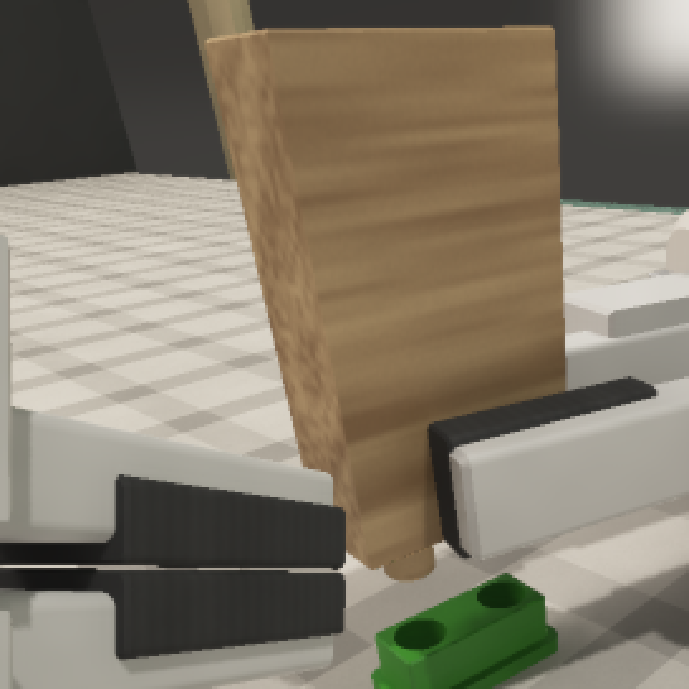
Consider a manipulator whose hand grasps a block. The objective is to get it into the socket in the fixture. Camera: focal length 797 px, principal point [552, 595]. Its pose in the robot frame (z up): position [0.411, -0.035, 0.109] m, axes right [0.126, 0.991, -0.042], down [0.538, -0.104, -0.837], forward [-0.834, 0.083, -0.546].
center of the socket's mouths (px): [462, 613]
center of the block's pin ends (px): [453, 551]
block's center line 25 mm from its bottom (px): [436, 417]
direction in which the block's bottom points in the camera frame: [0.04, 0.84, 0.55]
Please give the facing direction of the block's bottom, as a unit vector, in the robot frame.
[0.00, 0.00, -1.00]
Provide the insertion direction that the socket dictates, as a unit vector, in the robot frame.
[0.00, 0.00, -1.00]
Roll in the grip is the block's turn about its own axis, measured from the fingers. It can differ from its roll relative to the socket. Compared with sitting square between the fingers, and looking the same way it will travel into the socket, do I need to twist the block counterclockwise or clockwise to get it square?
clockwise
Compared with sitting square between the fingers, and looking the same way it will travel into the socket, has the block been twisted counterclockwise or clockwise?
counterclockwise
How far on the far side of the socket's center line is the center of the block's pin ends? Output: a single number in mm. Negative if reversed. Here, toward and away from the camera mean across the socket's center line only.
2.7
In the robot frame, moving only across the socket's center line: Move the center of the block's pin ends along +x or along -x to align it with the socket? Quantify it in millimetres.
2.6 mm +x
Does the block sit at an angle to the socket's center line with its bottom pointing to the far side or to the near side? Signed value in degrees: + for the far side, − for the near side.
0
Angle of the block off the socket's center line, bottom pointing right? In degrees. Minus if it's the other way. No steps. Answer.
0
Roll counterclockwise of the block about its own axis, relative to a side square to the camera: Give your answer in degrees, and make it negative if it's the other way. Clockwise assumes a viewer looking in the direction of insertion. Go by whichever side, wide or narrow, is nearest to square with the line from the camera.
31
